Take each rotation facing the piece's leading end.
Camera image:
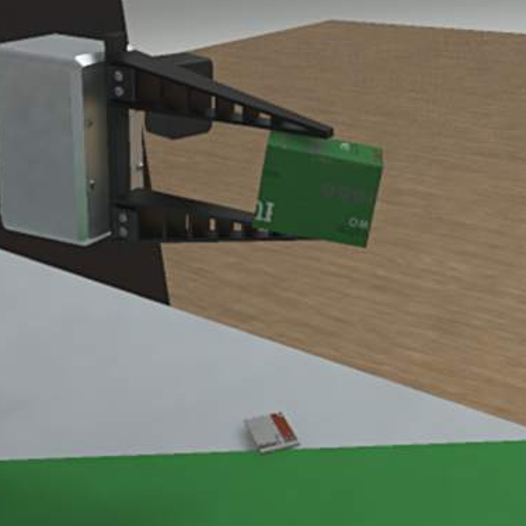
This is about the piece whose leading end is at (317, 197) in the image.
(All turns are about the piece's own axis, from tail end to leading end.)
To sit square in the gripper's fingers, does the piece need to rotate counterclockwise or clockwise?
Counterclockwise
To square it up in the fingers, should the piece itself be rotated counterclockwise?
Yes
